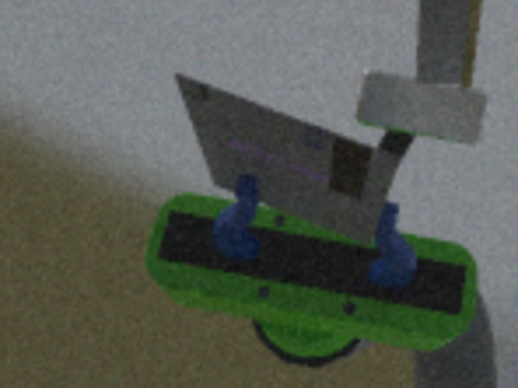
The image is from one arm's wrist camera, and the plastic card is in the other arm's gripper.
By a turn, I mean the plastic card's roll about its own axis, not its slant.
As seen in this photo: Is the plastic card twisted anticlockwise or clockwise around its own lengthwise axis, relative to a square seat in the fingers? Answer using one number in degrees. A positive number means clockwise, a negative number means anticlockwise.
11
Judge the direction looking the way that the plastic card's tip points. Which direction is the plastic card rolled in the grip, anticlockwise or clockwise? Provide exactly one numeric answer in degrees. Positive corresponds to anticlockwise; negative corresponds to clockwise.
11
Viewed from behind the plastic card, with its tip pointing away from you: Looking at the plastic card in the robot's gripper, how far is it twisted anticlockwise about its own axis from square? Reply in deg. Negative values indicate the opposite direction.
11
